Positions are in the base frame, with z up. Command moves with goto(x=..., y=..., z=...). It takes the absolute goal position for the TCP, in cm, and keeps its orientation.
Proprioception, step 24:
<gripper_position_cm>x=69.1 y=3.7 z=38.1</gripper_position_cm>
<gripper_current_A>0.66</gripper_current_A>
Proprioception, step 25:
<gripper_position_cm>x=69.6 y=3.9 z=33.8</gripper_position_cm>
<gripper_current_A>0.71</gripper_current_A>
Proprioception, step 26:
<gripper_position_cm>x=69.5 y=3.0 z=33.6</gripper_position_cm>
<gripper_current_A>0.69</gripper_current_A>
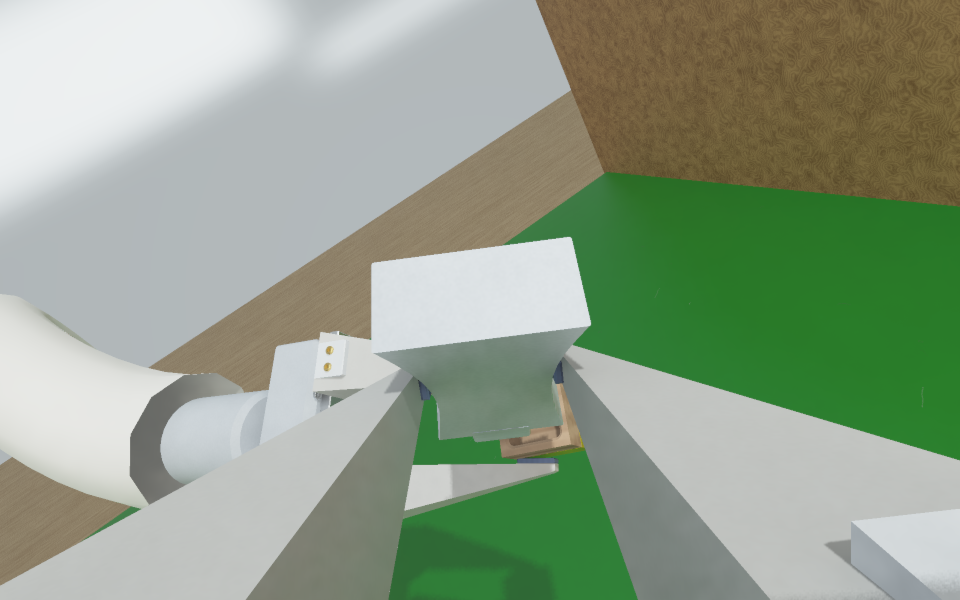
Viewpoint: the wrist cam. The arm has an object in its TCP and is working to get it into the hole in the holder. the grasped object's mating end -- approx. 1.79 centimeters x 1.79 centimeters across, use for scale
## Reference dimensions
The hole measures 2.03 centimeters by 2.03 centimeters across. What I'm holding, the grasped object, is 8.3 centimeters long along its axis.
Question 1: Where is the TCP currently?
x=69.5 y=3.0 z=33.6
